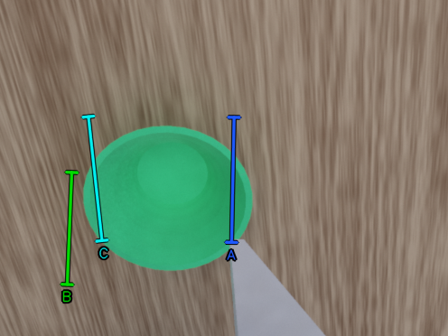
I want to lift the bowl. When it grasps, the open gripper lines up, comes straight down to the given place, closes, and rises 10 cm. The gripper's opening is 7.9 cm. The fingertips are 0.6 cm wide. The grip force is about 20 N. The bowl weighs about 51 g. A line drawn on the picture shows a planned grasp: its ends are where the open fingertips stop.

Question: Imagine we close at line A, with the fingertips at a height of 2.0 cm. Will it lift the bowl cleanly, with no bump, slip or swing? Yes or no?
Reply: No
